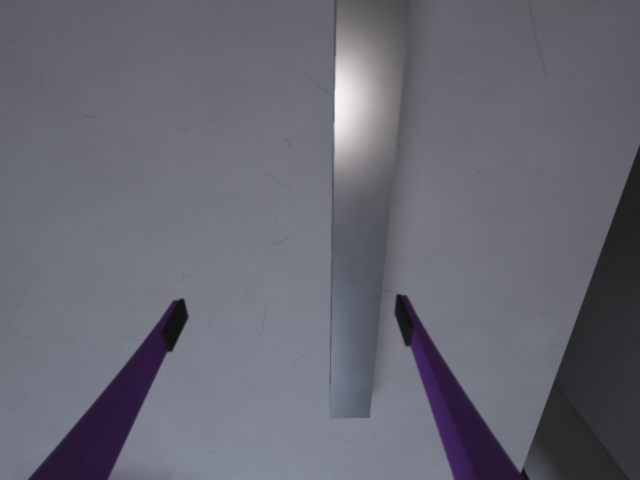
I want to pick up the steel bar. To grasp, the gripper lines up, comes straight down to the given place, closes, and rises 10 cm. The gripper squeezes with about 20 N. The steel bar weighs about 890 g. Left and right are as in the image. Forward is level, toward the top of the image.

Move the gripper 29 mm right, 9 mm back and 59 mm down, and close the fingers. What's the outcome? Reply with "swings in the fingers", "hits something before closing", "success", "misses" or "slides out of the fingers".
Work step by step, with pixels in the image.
Open fingertips: [272, 253] and [421, 251]
Their height above the table: 10 mm
Way in: clear.
The fingers overlap it by 4 mm from their tips.
Width at the pads: 29 mm
Once gripped, the pads press on it head-on.
Weight: about 890 g
Center of mass: [357, 261], 9 mm horizontally from the middle of where it's gripped
The pads can hold that.
Answer: success
